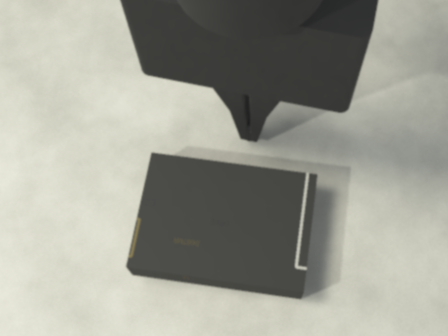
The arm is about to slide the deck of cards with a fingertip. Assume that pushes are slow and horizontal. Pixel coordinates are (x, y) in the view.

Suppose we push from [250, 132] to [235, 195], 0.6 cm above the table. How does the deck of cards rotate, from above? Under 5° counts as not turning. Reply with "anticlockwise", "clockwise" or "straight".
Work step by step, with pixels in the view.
In the view, it goes mostly down.
The center of mass is at [225, 224].
The push's line passes through the center of mass.
Pushing down, through the center of mass, slides it with almost no turn.
Answer: straight
